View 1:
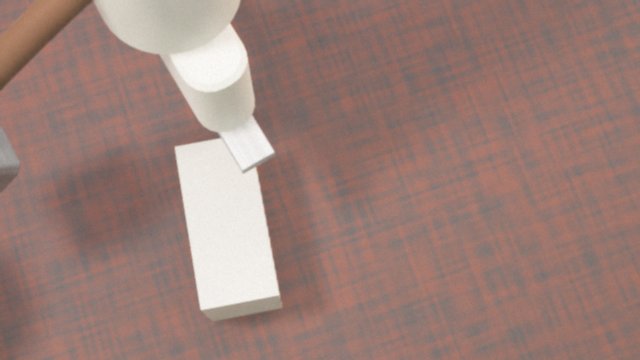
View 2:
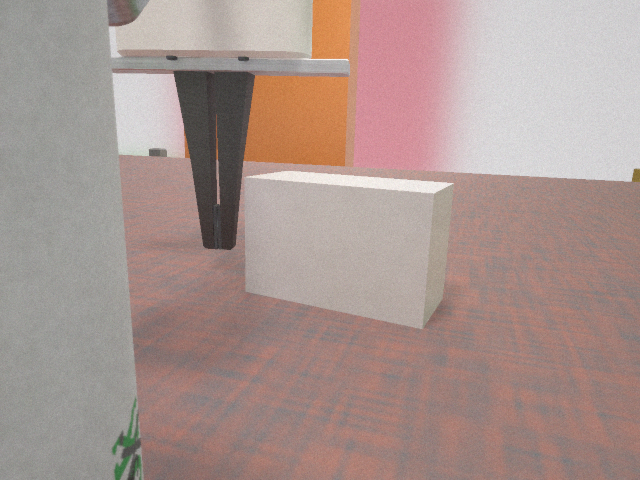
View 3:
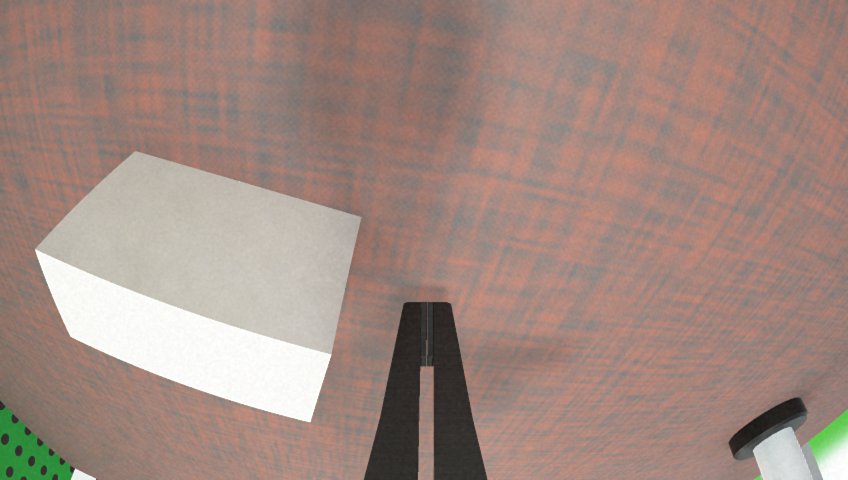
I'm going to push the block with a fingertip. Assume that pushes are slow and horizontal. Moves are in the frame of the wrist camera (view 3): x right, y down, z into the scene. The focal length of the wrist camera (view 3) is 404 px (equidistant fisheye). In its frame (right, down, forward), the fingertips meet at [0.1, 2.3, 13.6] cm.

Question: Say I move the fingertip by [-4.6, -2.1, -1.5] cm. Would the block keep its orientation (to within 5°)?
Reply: No

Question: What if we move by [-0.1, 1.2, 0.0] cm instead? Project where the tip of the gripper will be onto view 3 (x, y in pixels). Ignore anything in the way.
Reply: [424, 339]
